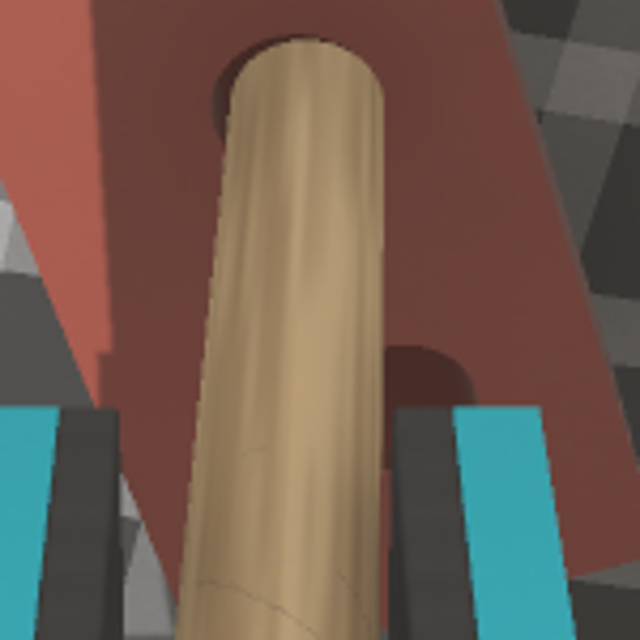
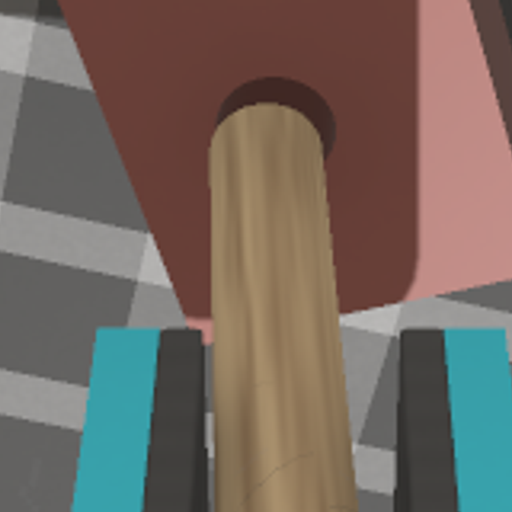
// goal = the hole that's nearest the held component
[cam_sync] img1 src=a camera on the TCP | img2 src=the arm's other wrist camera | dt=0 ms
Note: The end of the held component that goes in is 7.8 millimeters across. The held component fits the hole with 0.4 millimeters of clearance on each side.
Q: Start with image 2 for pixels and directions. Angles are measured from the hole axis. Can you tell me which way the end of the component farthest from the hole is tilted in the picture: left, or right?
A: Right
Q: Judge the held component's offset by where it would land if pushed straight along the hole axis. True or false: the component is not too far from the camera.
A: False
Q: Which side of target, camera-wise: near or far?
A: Far.
